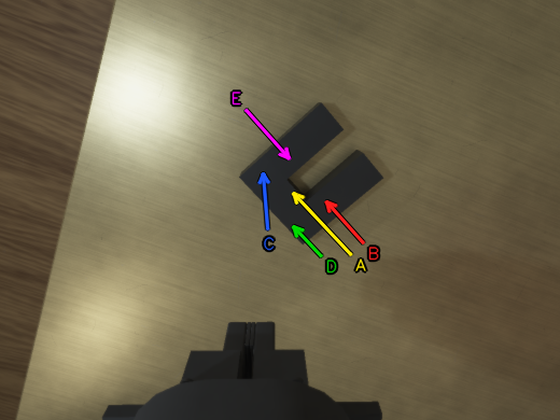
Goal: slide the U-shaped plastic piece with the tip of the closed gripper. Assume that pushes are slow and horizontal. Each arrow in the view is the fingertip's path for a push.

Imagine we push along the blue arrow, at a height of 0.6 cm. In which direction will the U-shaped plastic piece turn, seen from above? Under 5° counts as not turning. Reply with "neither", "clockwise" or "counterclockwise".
clockwise
